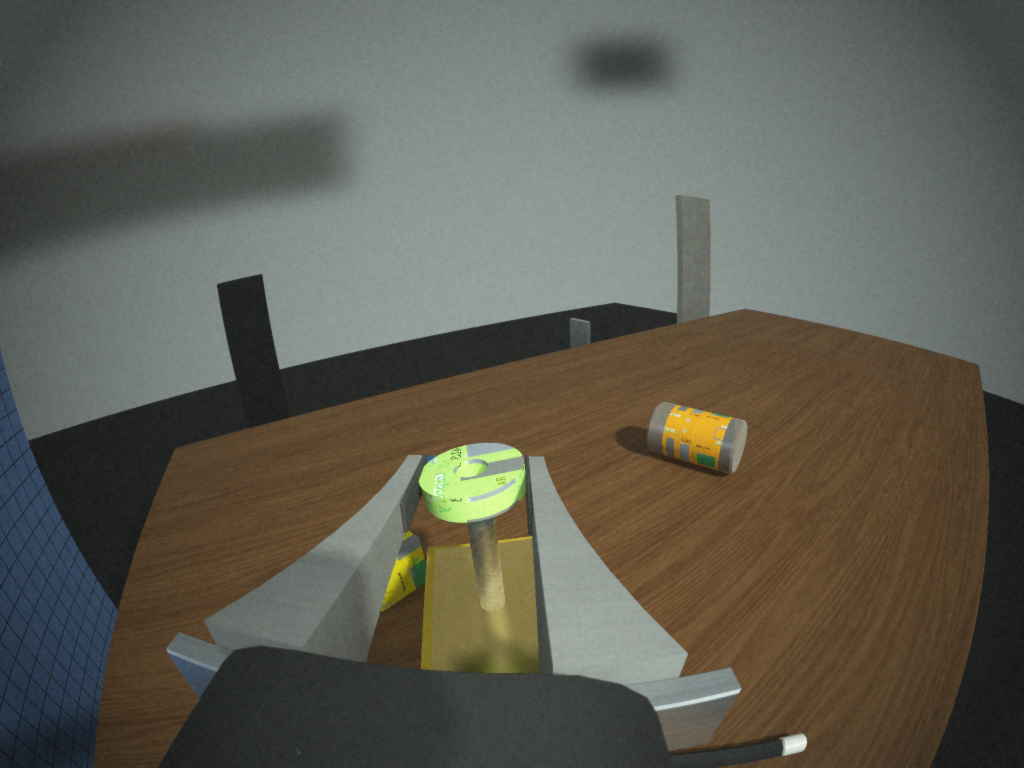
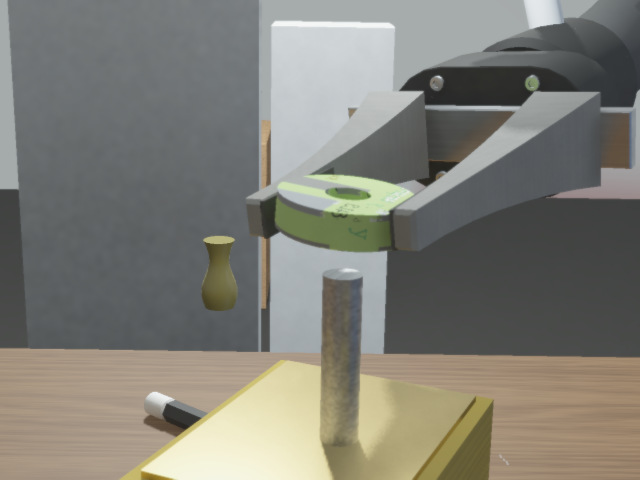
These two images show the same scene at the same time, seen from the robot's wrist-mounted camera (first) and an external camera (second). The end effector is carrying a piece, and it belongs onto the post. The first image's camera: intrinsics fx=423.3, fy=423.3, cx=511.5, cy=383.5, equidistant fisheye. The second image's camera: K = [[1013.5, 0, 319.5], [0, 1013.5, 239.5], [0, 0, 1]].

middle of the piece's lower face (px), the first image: (476, 491)
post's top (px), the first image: (480, 518)
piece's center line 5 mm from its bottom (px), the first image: (473, 479)
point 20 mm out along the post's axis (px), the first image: (474, 472)
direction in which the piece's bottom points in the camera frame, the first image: [0.16, 0.93, 0.32]
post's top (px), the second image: (342, 274)
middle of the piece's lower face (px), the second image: (344, 229)
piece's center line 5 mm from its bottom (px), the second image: (346, 211)
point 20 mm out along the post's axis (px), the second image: (344, 200)
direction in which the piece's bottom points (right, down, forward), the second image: [-0.09, 0.95, 0.31]
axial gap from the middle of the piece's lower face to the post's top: 12.3 mm
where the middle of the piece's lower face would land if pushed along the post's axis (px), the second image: (343, 274)
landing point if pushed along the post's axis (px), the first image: (479, 518)
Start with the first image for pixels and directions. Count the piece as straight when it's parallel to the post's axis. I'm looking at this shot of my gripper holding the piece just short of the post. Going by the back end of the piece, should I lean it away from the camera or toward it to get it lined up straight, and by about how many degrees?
Toward the camera, 2°
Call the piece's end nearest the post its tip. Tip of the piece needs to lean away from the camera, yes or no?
Yes
